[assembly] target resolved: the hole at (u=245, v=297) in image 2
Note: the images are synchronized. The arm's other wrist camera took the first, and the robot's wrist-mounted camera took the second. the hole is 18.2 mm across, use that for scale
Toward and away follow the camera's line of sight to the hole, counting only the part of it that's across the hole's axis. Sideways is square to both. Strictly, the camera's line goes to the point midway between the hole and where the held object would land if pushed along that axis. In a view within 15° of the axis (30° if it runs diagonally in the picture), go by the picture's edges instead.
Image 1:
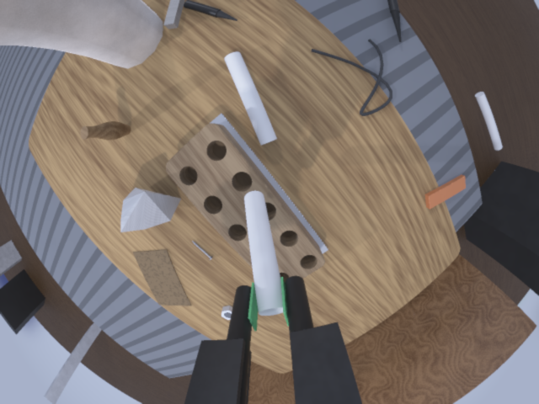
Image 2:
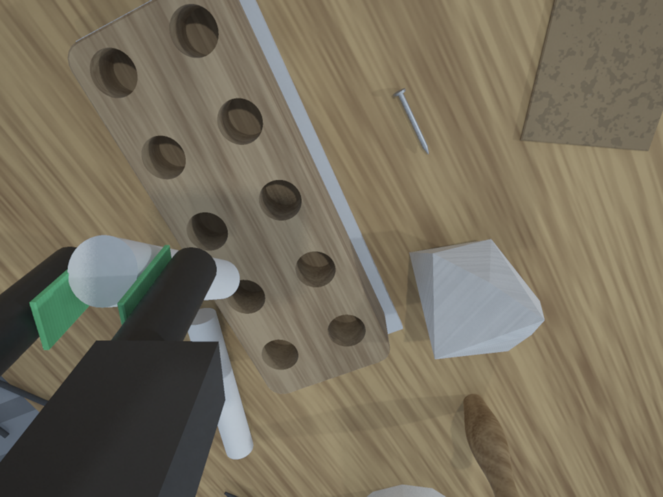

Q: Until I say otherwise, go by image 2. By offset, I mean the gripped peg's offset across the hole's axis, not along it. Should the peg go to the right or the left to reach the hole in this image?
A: The right

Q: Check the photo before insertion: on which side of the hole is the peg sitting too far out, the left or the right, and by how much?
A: The left, 13.4 mm

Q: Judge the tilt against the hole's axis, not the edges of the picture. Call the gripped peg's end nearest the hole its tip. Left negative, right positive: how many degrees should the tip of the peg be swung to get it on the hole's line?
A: -14°

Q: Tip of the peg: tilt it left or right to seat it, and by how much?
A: Left by 14°

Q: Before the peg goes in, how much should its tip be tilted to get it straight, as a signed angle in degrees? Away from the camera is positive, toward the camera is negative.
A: -26°

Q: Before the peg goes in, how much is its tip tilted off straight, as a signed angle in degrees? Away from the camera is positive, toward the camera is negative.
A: +26°

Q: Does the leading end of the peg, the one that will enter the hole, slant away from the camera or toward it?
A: away

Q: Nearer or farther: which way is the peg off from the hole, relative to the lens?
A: Nearer
